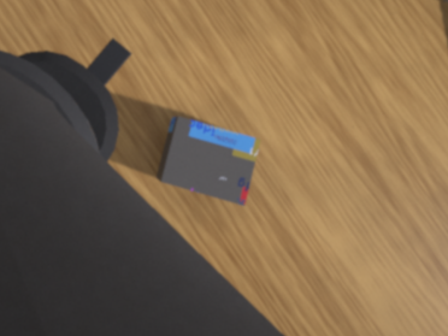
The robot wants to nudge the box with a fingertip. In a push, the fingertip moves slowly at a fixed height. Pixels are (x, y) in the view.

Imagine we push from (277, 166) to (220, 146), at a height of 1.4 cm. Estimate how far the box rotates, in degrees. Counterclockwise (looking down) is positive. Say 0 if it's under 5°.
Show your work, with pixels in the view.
In the view, it goes mostly left.
The center of mass is at (206, 159).
The push's line passes above the center of mass.
Pushing left, above the center of mass, turns it counterclockwise.
Answer: 20
